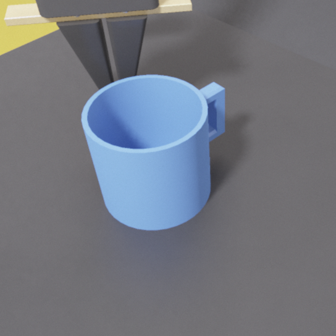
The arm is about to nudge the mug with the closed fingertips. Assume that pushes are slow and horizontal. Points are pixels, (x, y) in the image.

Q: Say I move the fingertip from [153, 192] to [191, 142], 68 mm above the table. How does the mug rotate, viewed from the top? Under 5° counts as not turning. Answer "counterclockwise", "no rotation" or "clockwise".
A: counterclockwise

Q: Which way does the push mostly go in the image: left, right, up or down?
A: up
